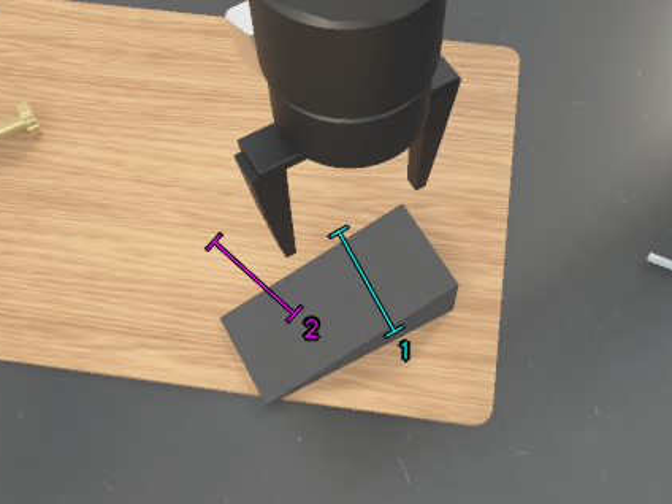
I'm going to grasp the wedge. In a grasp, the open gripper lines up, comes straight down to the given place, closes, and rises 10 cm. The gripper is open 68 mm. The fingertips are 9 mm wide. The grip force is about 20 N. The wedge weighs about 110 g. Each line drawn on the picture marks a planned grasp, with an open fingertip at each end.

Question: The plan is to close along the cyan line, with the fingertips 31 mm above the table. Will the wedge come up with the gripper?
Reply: No.
